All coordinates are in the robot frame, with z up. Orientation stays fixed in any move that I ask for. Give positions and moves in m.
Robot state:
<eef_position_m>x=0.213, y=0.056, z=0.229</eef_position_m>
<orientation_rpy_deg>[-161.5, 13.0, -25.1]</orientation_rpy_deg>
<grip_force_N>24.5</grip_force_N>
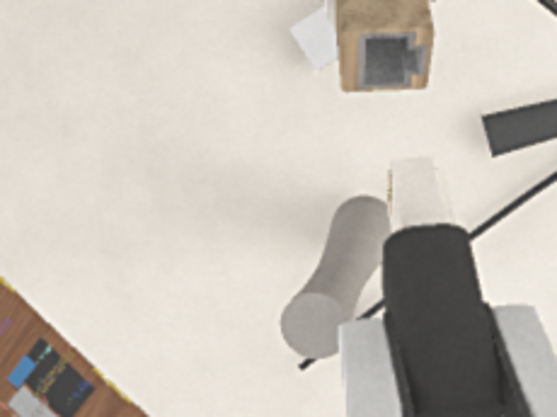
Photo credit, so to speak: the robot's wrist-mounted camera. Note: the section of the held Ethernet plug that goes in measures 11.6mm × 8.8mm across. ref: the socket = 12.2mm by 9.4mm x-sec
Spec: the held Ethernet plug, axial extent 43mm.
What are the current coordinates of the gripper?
x=0.213, y=0.056, z=0.229
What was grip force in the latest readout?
24.5 N
